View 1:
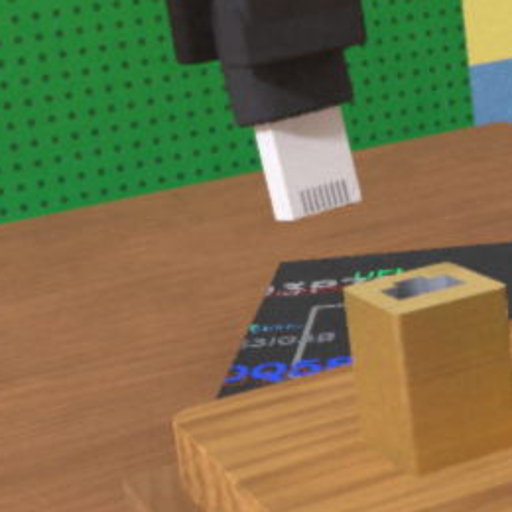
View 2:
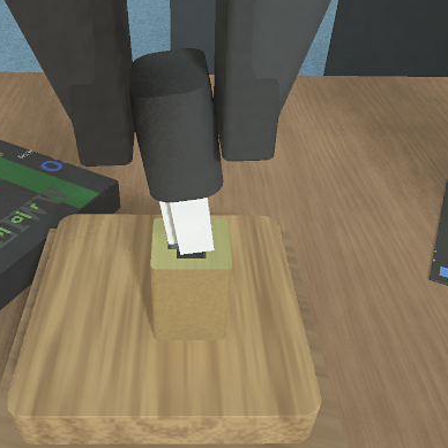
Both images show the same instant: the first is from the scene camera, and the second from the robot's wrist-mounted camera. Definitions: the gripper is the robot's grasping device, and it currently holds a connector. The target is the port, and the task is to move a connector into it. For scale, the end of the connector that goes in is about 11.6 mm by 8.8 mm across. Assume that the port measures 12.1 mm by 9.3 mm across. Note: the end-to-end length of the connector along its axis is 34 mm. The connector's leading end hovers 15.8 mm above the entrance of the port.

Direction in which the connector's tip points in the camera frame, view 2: [0.13, 0.71, 0.69]
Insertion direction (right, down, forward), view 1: [0.12, 0.98, 0.17]
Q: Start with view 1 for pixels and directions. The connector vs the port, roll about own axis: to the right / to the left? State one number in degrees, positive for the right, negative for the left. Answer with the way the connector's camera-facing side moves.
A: 1
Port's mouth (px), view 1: (422, 287)
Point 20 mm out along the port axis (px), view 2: (193, 173)
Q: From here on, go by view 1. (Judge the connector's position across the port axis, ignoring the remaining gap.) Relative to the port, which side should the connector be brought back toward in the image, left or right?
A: Right
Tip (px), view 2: (195, 233)
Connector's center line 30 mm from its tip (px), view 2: (172, 97)
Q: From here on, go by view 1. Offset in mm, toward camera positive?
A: 7 mm
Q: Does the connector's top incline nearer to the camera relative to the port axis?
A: No
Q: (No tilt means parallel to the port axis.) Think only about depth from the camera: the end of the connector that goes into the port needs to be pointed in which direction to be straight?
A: Away from the camera
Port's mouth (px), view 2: (190, 242)
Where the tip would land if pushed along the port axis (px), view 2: (193, 288)
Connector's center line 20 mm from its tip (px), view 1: (288, 82)
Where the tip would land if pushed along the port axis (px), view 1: (331, 310)
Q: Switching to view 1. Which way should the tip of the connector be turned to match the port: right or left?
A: Left
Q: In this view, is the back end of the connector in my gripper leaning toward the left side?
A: Yes
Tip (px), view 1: (319, 210)
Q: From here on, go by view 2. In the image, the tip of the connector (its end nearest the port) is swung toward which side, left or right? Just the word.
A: right
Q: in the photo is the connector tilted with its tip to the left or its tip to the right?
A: right
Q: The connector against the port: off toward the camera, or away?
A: toward the camera
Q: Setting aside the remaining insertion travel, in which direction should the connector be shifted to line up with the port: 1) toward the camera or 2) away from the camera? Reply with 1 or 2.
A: 2
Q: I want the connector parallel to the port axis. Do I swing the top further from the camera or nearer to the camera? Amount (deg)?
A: Further, 4°
